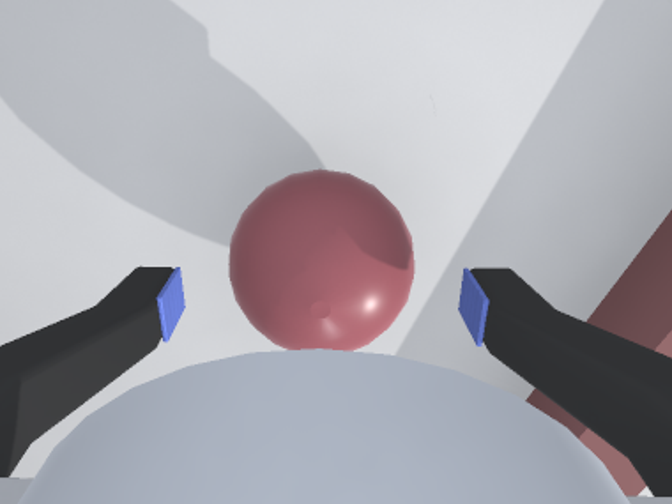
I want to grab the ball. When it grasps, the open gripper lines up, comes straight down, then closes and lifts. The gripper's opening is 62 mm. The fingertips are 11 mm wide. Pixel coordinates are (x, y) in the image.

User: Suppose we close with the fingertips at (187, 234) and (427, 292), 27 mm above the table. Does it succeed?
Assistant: Yes
